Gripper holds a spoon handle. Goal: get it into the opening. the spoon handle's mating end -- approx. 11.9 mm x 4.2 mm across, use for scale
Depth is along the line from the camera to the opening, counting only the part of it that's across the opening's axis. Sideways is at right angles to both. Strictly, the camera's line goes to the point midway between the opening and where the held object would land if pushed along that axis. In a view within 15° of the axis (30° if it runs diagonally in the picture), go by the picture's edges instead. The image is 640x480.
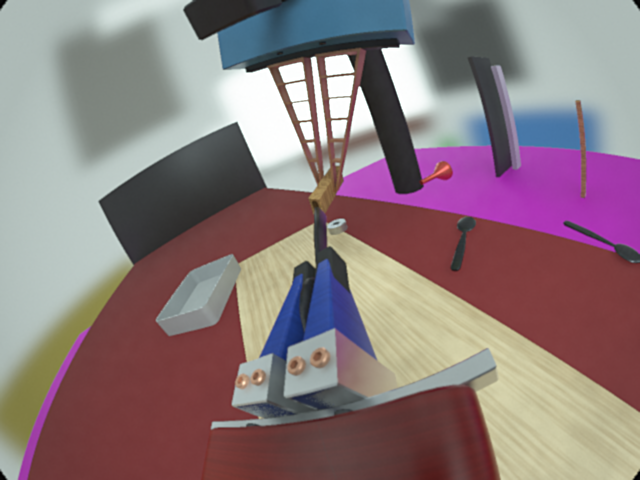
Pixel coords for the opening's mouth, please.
x=316, y=207
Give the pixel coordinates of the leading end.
x=320, y=210
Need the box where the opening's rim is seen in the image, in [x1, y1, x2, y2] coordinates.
[311, 200, 320, 213]
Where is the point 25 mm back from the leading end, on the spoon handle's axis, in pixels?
x=320, y=227
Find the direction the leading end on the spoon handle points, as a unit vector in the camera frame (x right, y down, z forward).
[0.00, -0.55, 0.84]
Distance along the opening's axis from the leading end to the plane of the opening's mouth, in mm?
4 mm
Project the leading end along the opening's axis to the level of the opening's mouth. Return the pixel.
x=322, y=207
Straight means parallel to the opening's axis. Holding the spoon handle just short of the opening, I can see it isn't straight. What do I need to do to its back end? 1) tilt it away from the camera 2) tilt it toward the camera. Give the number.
1
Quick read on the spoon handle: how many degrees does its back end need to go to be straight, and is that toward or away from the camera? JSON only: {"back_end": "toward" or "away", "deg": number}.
{"back_end": "away", "deg": 27}
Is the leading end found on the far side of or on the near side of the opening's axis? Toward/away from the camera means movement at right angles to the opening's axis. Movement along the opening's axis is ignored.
near side
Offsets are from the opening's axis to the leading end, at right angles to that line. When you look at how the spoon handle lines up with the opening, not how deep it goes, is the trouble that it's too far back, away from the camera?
No
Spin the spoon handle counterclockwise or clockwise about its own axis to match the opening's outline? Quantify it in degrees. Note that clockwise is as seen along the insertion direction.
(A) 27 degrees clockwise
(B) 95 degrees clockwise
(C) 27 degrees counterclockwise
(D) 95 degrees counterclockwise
A
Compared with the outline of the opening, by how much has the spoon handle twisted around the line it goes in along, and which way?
Anticlockwise, 27°.
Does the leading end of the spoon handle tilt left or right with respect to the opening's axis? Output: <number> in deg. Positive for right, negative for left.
-13
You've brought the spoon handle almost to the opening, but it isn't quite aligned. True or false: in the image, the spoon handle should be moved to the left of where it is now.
True
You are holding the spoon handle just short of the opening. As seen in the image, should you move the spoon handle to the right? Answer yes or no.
No
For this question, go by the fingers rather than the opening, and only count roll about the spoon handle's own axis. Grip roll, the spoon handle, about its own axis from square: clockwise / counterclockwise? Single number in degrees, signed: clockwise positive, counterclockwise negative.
0
